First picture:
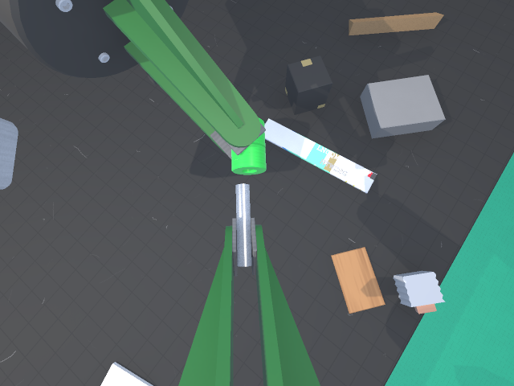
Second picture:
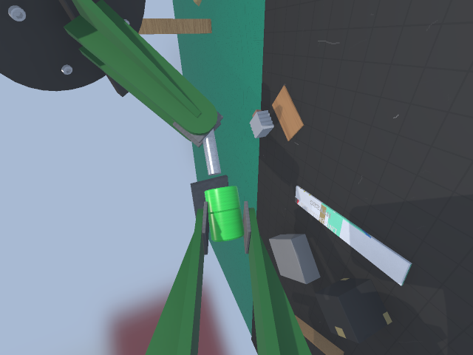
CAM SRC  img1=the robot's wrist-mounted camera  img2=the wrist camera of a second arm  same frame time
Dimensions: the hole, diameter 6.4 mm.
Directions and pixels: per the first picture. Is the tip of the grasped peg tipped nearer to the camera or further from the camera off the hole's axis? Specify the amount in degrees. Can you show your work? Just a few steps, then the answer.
If it were straight, the grasped peg would be seen about 80° from end-on
It's seen about 79° from end-on
Its rear end leans 80 - 79 = 1° nearer to the camera, so its tip points further from the camera
Answer: Further, 1°

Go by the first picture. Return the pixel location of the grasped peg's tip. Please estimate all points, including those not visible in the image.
(242, 185)

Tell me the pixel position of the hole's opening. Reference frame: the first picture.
(249, 171)

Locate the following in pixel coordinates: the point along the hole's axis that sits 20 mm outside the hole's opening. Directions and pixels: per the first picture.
(250, 213)

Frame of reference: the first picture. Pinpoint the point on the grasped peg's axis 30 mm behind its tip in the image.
(244, 253)

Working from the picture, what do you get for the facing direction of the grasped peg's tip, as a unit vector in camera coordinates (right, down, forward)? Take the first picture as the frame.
[-0.04, -0.99, 0.16]

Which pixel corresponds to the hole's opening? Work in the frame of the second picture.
(220, 188)

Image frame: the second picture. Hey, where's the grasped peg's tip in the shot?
(214, 174)

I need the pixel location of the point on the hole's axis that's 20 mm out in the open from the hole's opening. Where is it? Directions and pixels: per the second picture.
(214, 149)

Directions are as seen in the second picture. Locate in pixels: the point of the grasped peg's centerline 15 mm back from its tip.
(209, 143)

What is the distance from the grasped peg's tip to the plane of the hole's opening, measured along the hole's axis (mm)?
7.1 mm

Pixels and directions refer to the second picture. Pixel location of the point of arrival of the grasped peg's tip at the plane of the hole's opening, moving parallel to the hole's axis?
(217, 188)

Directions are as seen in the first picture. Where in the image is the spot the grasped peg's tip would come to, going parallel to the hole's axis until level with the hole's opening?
(242, 170)
